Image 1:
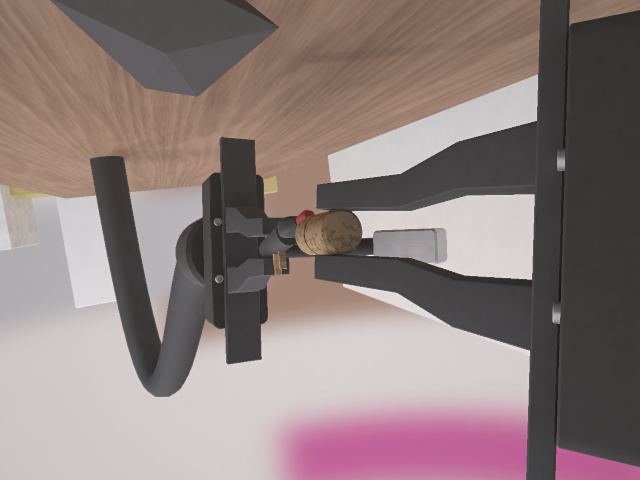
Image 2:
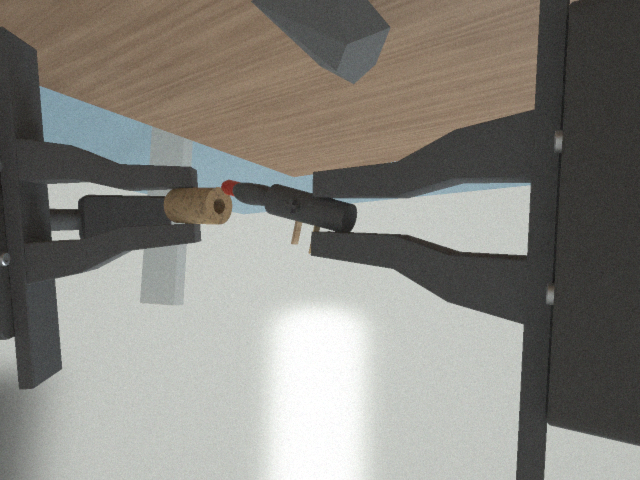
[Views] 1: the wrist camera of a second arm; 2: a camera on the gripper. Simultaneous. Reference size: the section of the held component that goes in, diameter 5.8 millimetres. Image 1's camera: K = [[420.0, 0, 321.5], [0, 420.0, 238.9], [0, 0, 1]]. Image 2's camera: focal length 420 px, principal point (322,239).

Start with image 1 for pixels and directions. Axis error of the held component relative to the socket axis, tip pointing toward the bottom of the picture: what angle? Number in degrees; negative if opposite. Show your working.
Tip at (309,215)
50 mm back along its center line: (271,247)
If it were straight, that would be at (270,225)
The difference has a component of 21.4 px toward the bottom of the picture
At about 2.1 px/mm, that's 21.4 / 2.1 = 10.2 mm
Its rear end leans asin(10.2 / 50) = 12° that way, so its tip points toward the top of the picture
Answer: -12

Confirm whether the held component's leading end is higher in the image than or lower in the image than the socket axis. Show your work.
Tip at (309,215), socket at (313,235)
Gap along the axis ≈ 2.6 mm
Pushed straight in, it lands at (312,214)
Its miss has a component of 20.6 px toward the top of the picture
Scale that way ≈ 2.75 px/mm
Offset = 20.6 / 2.75 = 7.5 mm
Answer: higher
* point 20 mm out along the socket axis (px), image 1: (294,238)
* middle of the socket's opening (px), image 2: (219,206)
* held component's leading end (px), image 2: (225,186)
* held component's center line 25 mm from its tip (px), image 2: (276,199)
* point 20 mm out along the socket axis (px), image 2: (260,206)
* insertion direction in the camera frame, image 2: [-0.86, -0.05, 0.51]
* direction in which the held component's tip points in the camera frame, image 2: [-0.83, -0.25, 0.49]
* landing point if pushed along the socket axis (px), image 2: (219,186)

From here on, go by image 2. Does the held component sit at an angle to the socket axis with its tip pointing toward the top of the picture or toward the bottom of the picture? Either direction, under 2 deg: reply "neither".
up

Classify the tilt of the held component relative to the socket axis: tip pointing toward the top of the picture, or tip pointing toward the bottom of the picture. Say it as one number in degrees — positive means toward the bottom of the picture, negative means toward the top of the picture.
-12
